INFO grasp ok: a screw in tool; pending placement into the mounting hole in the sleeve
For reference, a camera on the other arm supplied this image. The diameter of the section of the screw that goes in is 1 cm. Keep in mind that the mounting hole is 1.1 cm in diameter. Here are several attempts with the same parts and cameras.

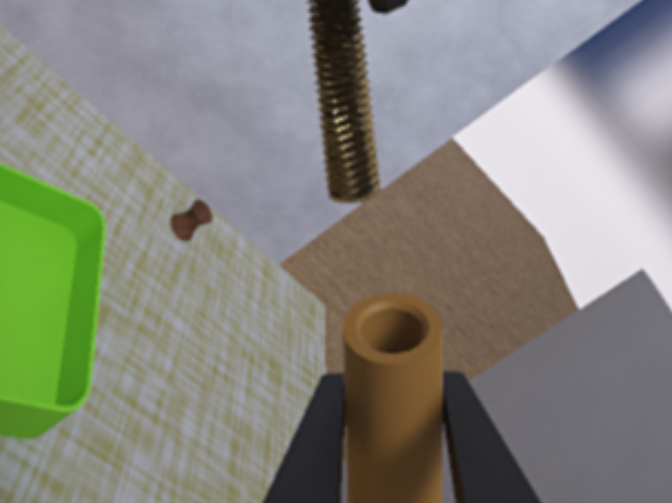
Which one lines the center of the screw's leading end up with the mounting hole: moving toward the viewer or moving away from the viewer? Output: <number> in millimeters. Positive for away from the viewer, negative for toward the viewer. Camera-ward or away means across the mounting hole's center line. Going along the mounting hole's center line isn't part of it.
-7.3
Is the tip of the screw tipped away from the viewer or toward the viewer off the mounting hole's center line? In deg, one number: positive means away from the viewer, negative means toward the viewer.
-5
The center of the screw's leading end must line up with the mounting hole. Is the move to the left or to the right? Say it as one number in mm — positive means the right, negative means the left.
6.3
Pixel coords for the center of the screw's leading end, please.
[354, 192]
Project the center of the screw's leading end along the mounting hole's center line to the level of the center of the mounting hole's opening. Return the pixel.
[356, 298]
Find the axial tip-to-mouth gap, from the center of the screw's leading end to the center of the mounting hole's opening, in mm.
20.8

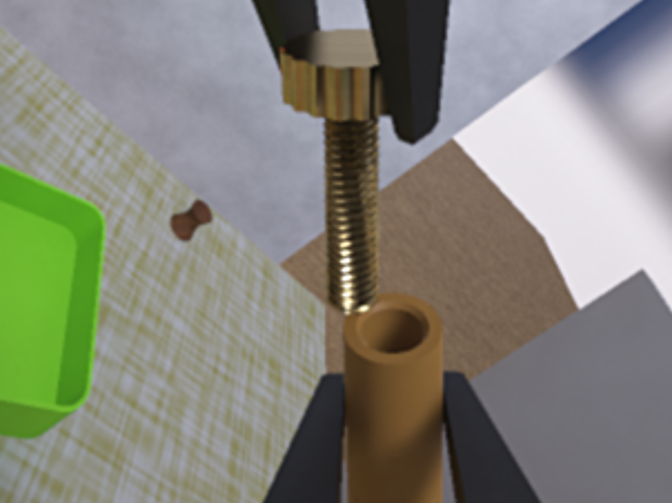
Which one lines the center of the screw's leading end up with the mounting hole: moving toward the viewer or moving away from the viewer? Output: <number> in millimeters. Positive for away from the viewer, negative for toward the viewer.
-6.9
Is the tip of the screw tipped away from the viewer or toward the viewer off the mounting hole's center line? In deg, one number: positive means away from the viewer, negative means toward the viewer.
1
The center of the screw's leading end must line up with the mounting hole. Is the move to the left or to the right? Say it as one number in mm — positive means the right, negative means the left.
7.1
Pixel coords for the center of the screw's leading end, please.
[352, 296]
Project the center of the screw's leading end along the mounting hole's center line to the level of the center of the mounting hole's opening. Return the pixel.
[352, 299]
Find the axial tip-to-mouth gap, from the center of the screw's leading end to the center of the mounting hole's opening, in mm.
0.7

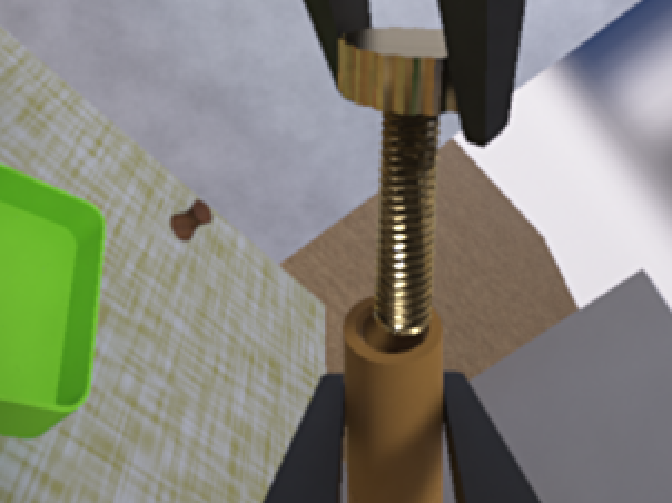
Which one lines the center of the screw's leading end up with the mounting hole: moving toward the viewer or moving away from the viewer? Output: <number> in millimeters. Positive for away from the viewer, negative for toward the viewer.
1.5
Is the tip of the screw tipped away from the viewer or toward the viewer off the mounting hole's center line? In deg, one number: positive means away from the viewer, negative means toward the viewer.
-3
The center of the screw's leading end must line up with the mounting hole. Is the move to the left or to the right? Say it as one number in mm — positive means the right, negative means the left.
-1.7
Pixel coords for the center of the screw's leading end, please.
[402, 316]
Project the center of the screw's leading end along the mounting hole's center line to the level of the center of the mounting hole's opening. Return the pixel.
[402, 332]
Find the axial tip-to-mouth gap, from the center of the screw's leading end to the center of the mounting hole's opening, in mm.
2.9

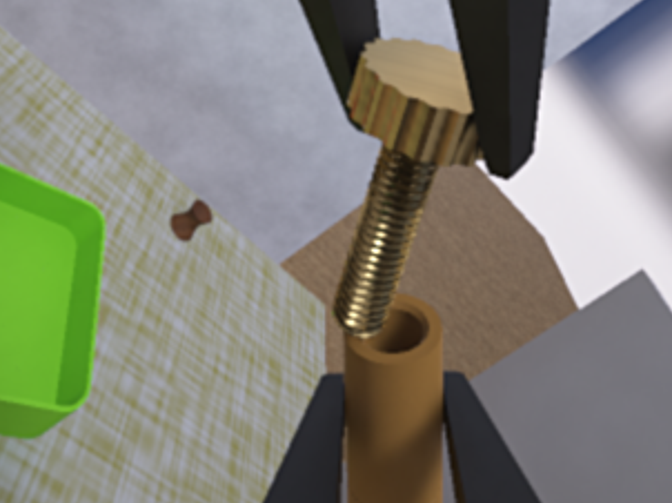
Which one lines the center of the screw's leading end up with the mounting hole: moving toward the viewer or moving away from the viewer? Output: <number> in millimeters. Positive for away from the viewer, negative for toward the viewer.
-0.7
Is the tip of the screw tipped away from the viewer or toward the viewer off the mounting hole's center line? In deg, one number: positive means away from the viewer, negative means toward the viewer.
8
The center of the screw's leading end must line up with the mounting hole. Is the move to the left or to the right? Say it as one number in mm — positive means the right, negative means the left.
6.0
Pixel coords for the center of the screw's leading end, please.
[357, 315]
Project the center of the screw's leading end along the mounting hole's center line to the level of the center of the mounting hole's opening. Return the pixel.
[357, 323]
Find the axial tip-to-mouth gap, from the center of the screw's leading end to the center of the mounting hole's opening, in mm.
1.5

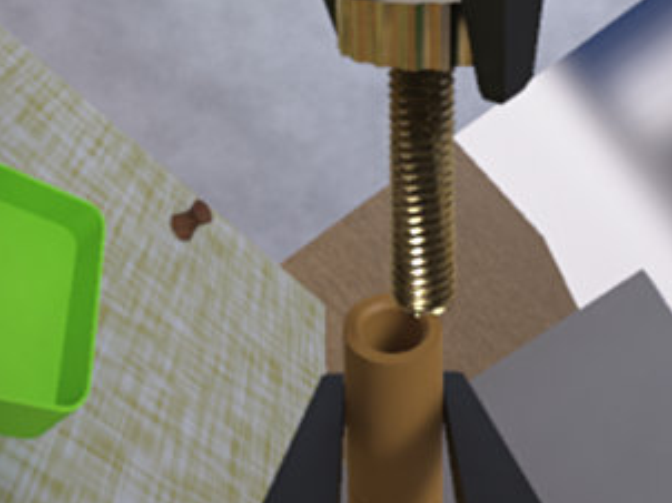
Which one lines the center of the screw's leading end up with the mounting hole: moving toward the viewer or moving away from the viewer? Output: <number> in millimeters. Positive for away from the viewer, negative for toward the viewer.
10.1
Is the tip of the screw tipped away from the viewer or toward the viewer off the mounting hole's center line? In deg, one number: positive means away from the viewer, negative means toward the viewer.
0
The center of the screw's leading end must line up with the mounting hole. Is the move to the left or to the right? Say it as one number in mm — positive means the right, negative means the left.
-4.9
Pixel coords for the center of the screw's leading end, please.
[422, 296]
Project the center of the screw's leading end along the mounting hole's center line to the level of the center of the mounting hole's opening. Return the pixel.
[423, 372]
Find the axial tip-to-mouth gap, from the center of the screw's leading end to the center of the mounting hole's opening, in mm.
13.1

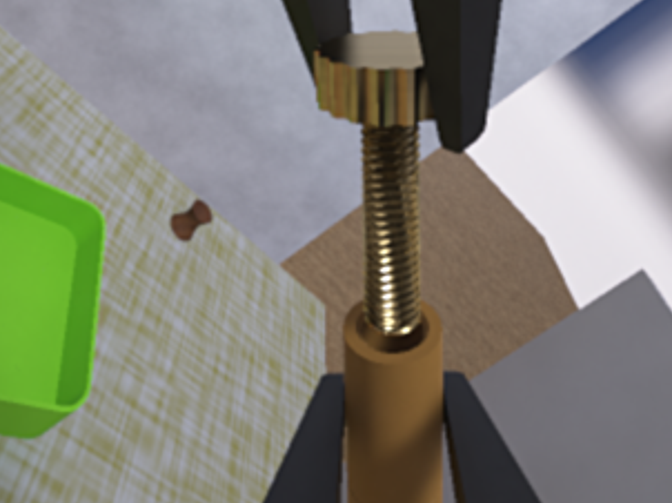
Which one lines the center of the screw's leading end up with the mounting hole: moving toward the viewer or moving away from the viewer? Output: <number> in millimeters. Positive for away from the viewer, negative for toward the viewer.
0.0
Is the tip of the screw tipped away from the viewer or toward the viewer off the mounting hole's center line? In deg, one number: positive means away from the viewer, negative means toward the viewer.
0
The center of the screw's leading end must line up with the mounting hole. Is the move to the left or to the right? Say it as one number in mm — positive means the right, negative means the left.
0.0
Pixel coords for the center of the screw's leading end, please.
[392, 316]
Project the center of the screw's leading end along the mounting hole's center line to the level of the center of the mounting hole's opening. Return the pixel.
[392, 325]
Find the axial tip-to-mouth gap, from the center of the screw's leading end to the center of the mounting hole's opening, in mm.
1.8

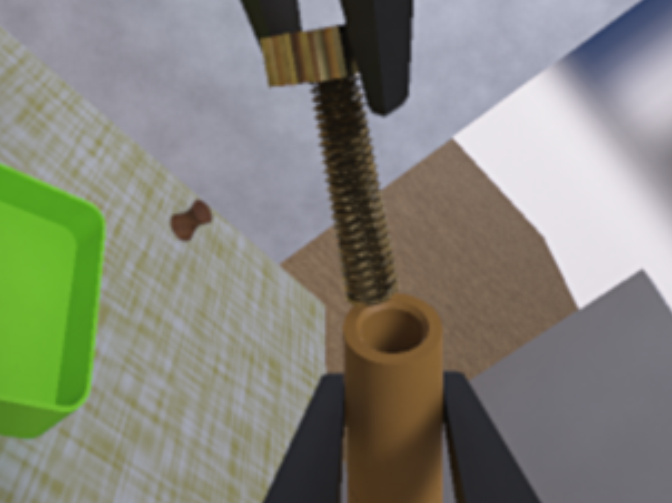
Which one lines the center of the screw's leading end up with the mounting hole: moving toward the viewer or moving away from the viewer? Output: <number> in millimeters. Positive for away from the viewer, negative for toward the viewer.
-2.9
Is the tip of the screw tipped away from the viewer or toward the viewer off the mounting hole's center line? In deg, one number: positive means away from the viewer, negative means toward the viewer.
-13
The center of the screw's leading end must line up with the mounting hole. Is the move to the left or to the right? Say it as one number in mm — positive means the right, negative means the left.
3.4
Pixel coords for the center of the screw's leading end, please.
[372, 293]
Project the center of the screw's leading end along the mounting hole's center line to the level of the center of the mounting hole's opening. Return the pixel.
[373, 313]
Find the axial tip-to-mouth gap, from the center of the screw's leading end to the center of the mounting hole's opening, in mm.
3.9

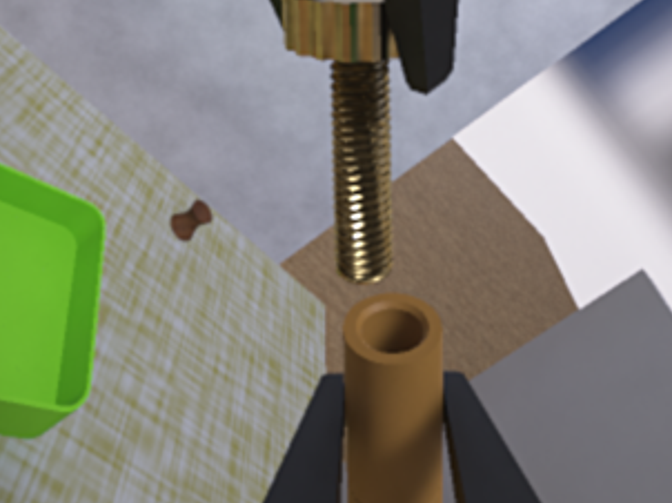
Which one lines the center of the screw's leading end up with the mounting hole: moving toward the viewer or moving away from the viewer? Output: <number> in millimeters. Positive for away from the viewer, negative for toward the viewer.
0.8
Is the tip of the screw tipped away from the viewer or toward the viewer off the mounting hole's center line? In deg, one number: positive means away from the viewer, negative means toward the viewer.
0
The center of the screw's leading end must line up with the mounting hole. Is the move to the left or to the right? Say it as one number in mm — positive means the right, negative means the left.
4.7
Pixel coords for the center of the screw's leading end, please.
[363, 267]
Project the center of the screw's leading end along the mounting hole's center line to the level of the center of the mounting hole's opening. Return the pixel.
[365, 329]
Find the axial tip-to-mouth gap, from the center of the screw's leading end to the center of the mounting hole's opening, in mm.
11.6
